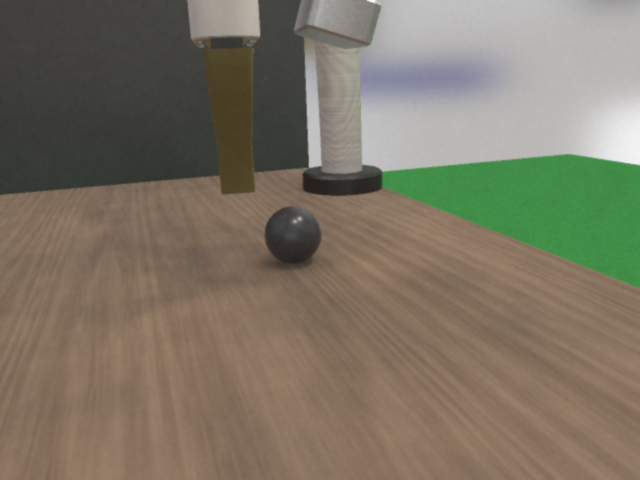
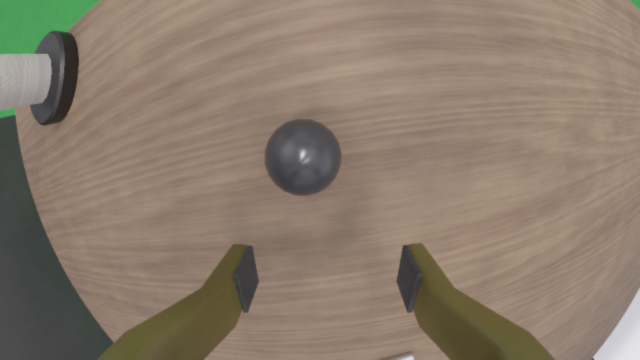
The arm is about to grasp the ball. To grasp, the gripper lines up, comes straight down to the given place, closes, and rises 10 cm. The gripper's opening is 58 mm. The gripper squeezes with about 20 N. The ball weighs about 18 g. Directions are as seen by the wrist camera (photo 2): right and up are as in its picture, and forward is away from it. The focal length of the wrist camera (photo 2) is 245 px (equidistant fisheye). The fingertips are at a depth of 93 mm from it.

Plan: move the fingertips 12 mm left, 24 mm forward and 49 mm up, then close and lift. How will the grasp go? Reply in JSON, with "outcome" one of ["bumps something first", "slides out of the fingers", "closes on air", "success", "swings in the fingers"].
{"outcome": "success"}

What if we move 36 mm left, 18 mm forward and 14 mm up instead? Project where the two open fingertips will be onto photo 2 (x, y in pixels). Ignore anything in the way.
(196, 219) and (311, 222)

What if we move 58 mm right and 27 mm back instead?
(423, 289) and (544, 264)

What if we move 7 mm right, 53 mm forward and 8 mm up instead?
(289, 223) and (384, 222)

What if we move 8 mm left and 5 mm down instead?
(238, 273) and (379, 275)
